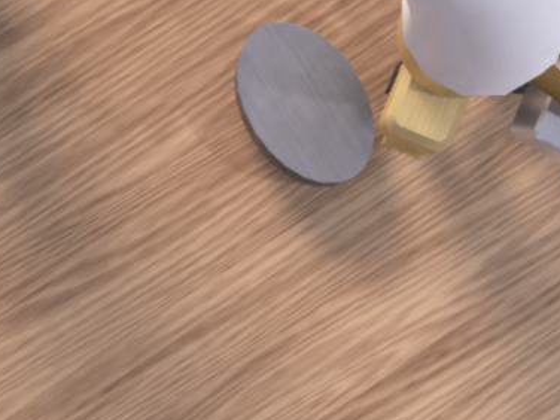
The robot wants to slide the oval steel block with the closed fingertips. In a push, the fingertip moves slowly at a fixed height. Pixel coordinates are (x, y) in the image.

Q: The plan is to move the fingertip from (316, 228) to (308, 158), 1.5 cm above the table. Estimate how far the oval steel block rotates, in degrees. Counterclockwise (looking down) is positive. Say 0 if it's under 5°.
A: 0

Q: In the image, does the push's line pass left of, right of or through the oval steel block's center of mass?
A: Through it

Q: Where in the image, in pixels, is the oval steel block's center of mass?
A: (302, 105)

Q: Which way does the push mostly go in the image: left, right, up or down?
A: up
